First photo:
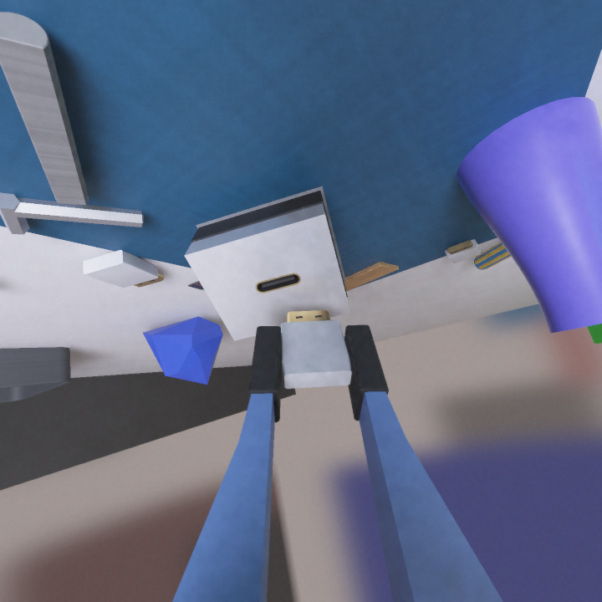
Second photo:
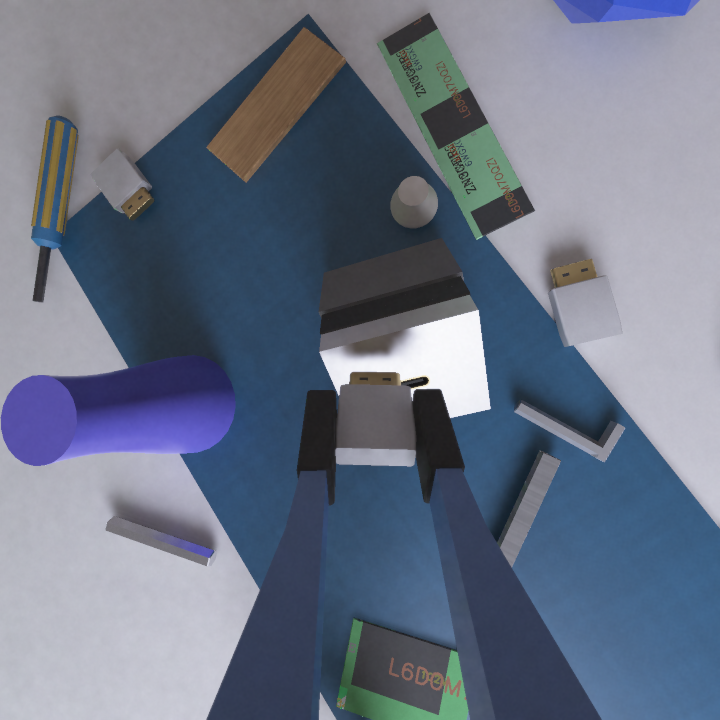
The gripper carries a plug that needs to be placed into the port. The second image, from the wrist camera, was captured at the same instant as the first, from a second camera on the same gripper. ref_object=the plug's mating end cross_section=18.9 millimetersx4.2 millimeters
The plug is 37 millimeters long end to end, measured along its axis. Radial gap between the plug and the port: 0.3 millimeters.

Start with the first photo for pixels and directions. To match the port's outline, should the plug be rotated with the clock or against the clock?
against
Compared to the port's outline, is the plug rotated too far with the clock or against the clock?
with
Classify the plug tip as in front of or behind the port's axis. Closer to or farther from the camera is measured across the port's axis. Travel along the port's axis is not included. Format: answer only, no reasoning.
Behind
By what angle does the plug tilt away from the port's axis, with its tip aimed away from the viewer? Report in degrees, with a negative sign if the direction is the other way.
1
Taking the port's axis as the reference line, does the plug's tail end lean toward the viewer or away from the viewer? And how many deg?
1° toward
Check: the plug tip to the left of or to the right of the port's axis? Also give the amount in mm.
13.2 mm right
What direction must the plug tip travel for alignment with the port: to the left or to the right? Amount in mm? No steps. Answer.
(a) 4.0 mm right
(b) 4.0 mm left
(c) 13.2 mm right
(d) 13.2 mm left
d
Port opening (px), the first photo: (277, 283)
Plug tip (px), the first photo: (307, 314)
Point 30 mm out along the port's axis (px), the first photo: (275, 328)
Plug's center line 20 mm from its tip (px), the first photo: (312, 345)
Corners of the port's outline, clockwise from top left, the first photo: (255, 284), (297, 273), (300, 282), (259, 292)
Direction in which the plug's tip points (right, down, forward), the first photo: [-0.08, -0.58, 0.81]
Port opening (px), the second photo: (405, 385)
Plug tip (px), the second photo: (375, 375)
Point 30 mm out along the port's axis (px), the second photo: (415, 441)
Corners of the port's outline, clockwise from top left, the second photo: (380, 386), (427, 375), (429, 384), (383, 394)
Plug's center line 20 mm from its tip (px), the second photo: (375, 414)
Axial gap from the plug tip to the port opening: 7.8 mm
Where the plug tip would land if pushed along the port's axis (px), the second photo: (373, 363)
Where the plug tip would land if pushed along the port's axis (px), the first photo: (307, 303)
